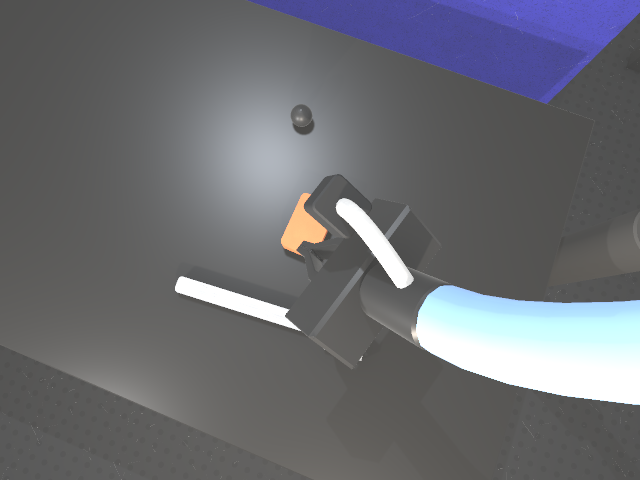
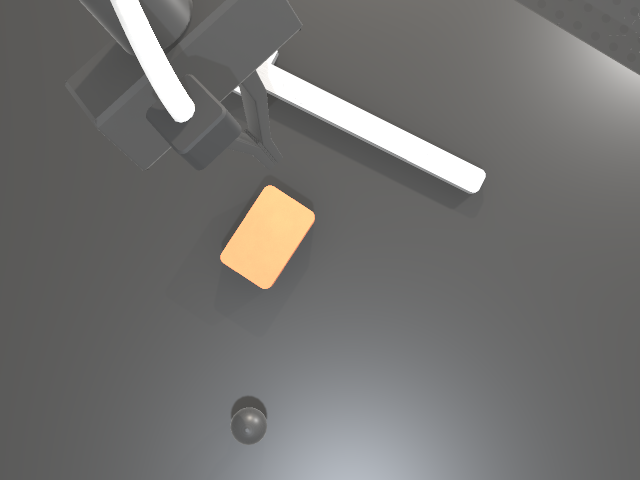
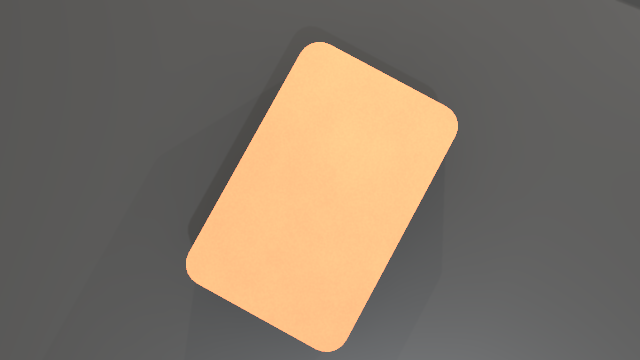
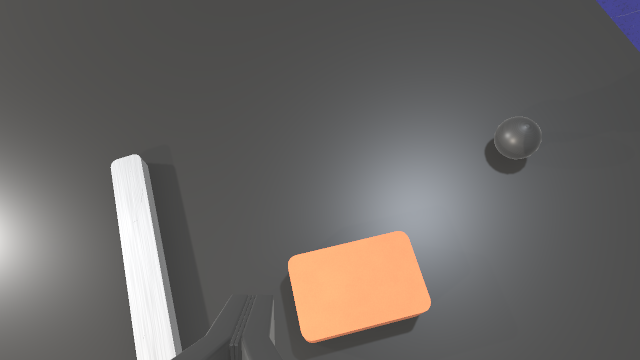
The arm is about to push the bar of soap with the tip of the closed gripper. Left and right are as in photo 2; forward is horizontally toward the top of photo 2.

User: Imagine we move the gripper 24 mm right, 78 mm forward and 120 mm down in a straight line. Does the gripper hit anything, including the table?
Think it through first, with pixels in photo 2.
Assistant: Path of the gripper's tip: [269, 156] to [304, 90]
Height above the table: 134 mm to 14 mm
After 138 mm, a finger hits the wrench at [298, 86].
Answer: Yes.
